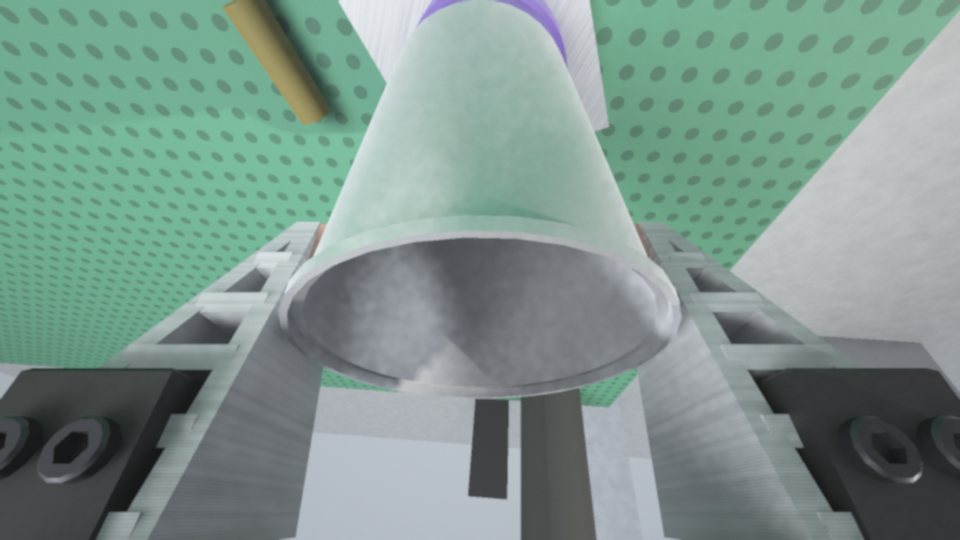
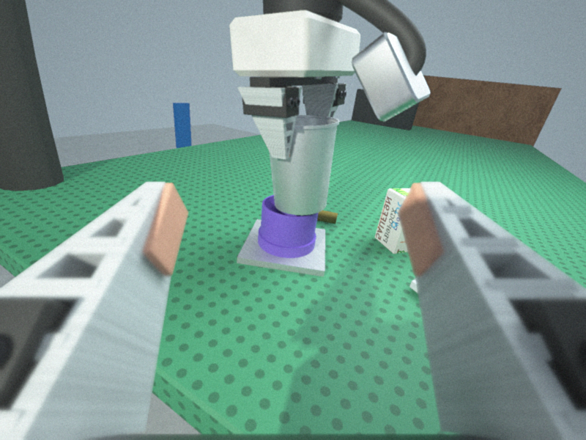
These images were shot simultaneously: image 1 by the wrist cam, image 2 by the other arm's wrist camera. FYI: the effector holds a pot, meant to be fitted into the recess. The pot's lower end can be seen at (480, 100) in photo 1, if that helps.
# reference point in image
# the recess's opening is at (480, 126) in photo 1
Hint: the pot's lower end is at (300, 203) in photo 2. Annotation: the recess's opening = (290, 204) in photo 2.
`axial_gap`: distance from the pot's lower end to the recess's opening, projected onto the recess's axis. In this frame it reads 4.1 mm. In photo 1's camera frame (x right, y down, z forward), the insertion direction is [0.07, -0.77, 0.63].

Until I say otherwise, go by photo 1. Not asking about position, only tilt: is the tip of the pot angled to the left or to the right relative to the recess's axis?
left

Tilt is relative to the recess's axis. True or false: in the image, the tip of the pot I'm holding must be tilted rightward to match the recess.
True

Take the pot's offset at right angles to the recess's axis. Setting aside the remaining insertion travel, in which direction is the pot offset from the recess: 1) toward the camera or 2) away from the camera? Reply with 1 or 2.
1

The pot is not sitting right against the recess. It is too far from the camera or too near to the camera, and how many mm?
Too near to the camera, by 10 mm.

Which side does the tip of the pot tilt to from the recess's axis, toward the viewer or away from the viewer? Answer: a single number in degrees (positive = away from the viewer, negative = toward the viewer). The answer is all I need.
-4

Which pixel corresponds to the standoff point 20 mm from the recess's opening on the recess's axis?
(475, 164)

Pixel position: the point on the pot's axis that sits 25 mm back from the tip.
(480, 158)

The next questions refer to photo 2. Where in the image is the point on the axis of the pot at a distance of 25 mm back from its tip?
(300, 177)

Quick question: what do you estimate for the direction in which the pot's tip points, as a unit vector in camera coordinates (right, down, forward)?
[0.00, 0.89, 0.46]

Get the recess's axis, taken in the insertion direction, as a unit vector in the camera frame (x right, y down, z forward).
[-0.11, 0.89, 0.44]

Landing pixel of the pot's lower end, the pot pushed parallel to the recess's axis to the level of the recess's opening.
(299, 207)

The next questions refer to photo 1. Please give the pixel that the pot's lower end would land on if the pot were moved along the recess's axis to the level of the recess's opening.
(481, 93)
